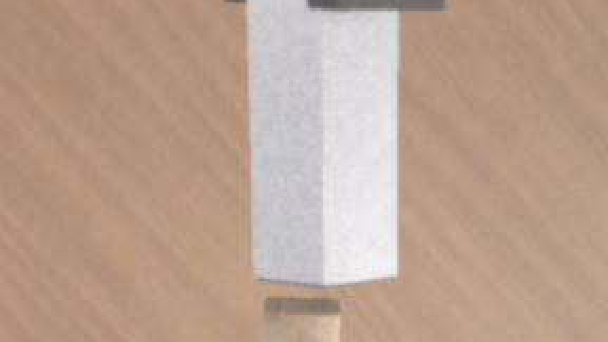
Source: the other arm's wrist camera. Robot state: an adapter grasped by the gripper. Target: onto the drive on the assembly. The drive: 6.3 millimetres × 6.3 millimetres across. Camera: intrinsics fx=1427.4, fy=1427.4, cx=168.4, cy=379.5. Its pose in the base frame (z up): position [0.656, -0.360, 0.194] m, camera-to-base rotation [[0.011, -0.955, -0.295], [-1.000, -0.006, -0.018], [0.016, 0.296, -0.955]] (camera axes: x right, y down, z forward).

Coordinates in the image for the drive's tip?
(301, 305)

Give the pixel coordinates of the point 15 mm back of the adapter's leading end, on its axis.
(323, 94)

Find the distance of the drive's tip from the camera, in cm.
12.2 cm

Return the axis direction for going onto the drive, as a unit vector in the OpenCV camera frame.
[-0.01, 0.96, 0.28]

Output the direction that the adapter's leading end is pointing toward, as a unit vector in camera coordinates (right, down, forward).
[0.04, 0.96, 0.29]

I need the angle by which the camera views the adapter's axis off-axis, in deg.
77

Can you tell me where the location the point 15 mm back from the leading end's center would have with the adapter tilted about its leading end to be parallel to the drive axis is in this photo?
(332, 94)

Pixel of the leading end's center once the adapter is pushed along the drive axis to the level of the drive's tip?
(324, 297)

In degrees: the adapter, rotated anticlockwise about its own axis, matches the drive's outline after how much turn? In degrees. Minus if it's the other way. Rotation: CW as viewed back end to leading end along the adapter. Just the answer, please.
1

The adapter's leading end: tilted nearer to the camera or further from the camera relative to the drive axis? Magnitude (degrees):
1° further

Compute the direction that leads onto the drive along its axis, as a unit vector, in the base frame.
[-1.00, 0.00, 0.01]

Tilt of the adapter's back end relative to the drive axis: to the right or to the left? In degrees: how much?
3° left

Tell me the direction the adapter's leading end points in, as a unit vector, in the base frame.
[-1.00, -0.05, 0.00]

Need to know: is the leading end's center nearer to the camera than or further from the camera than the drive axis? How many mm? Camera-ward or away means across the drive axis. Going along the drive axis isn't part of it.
3.2 mm further

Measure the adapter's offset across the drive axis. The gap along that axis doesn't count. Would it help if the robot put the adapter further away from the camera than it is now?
No

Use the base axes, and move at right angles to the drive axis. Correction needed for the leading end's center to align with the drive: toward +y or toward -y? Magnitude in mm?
2.3 mm +y

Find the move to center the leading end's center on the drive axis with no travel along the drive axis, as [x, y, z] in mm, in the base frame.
[0.0, 2.3, 3.0]
